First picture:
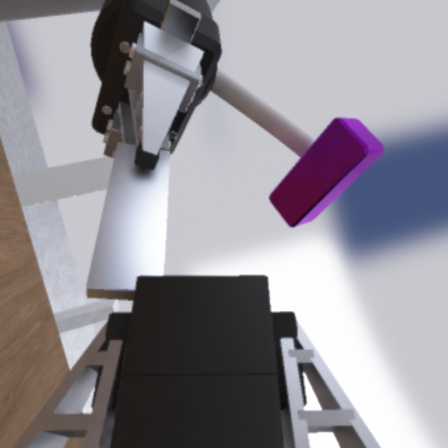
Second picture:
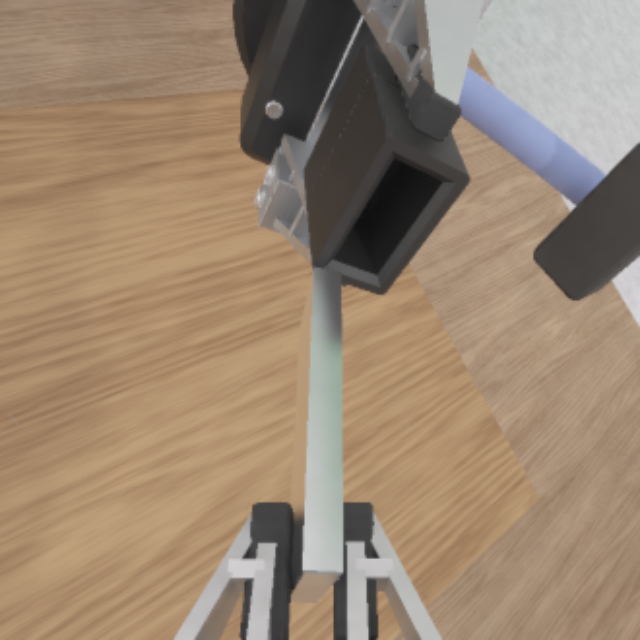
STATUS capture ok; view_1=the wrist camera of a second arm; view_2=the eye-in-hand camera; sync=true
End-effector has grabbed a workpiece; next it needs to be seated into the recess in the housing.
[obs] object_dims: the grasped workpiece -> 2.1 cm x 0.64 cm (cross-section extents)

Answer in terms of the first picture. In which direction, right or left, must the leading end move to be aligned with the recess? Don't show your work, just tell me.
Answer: Right
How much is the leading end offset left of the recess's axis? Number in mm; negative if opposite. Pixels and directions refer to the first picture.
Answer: 22
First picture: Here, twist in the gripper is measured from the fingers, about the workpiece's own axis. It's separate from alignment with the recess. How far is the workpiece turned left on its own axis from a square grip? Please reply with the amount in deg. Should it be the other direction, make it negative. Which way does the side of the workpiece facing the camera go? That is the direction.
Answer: 12
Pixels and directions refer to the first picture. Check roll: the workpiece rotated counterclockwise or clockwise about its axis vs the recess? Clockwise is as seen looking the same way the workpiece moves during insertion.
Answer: Counterclockwise
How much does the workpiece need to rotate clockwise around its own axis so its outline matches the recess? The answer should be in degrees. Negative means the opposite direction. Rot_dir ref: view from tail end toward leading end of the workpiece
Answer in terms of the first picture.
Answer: 15
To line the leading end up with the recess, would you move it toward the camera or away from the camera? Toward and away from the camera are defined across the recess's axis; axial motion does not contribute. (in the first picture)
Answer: Toward
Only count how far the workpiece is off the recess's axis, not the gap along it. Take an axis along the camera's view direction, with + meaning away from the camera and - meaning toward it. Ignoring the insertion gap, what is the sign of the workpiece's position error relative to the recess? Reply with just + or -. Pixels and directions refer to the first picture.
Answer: +
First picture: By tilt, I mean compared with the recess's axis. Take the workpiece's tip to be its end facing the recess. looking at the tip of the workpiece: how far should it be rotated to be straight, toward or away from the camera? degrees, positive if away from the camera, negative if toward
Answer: +5°
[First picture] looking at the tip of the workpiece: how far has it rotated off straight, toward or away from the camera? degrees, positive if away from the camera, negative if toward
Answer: -5°
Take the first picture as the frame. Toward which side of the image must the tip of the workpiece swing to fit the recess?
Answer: Left
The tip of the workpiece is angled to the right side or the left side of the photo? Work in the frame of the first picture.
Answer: It is angled to the right side.
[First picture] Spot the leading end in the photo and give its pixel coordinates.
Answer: (124, 295)
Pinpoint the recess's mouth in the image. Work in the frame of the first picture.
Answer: (204, 291)
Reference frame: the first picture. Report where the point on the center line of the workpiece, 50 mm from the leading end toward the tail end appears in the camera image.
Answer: (140, 180)
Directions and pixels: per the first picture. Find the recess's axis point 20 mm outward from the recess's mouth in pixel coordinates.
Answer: (206, 233)
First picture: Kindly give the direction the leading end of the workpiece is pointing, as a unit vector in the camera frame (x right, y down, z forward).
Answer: [0.07, 0.77, -0.63]
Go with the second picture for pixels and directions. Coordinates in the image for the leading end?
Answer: (319, 301)
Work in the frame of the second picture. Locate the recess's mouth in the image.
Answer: (385, 228)
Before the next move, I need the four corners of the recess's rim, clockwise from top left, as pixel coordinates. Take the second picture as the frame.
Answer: (395, 163), (445, 186), (377, 280), (333, 264)
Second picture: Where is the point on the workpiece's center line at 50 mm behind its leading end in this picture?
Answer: (314, 494)
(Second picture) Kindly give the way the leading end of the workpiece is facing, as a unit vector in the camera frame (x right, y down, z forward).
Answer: [-0.01, -0.84, 0.54]
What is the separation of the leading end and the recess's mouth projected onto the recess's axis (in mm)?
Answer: 1 mm
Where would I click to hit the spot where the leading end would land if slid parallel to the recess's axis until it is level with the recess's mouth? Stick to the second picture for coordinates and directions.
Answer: (318, 297)
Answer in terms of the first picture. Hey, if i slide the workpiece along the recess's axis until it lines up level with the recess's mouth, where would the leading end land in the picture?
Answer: (123, 299)
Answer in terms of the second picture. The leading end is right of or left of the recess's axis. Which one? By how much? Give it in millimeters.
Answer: Left, 17 mm
